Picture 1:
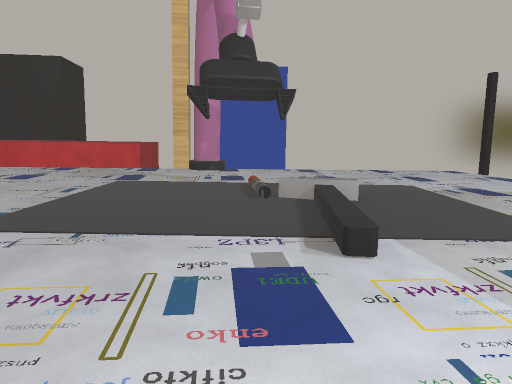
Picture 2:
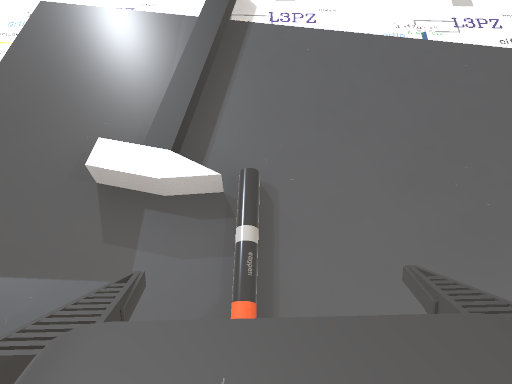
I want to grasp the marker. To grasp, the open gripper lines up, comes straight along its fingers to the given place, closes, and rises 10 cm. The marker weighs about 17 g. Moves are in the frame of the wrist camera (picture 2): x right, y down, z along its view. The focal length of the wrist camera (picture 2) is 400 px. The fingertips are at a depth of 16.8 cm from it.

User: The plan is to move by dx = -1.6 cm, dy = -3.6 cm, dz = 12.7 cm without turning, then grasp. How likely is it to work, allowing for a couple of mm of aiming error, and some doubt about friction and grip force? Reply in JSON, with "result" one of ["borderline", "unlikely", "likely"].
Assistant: {"result": "borderline"}

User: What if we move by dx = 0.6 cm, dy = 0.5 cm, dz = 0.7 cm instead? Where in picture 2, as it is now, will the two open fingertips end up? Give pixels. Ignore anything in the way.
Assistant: [164, 286] and [410, 280]

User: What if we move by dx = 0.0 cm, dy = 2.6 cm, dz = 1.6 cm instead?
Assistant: [155, 327] and [389, 321]

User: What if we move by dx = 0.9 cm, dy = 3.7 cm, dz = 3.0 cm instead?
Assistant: [180, 340] and [397, 334]

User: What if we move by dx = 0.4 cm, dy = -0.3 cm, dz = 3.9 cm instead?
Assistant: [174, 255] and [382, 251]

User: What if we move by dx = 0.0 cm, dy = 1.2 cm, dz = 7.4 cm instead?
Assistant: [179, 271] and [357, 267]

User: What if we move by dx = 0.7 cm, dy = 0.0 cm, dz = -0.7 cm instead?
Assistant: [157, 282] and [424, 275]

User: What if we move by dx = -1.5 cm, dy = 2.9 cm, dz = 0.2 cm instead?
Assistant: [112, 345] and [365, 339]
